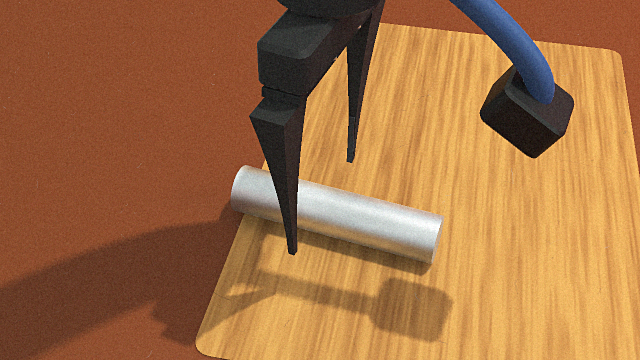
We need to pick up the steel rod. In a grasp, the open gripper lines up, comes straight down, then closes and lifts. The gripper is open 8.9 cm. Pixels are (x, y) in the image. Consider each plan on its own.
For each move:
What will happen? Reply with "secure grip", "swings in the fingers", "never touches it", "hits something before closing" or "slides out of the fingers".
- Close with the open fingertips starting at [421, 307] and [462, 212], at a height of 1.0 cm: never touches it
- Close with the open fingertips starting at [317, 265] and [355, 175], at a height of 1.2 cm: secure grip
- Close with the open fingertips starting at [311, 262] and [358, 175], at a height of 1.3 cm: secure grip
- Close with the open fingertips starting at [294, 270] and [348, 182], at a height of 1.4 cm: secure grip
